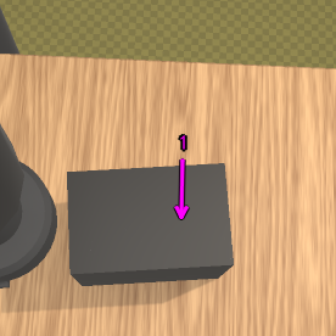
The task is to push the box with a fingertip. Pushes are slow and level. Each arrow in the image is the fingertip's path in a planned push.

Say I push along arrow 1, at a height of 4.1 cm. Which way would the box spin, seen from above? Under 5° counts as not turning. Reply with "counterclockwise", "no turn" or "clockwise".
clockwise
